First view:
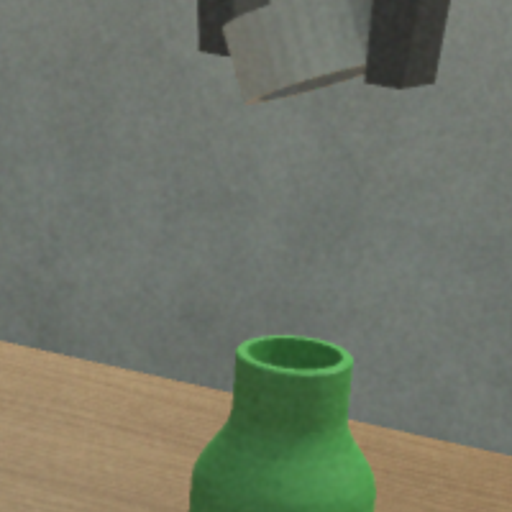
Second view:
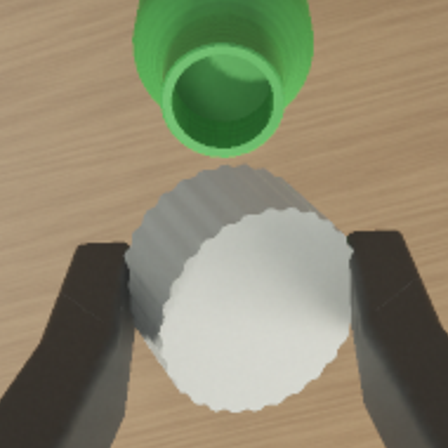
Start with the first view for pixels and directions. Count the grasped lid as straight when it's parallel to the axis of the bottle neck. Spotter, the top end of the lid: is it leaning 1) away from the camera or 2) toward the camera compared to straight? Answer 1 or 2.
1
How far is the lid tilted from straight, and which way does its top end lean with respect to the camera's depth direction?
14 degrees, top end away from the camera
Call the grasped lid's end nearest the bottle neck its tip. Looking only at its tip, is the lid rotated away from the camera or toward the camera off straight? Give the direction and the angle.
Toward the camera, 14°
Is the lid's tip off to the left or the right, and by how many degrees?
The right, 21°
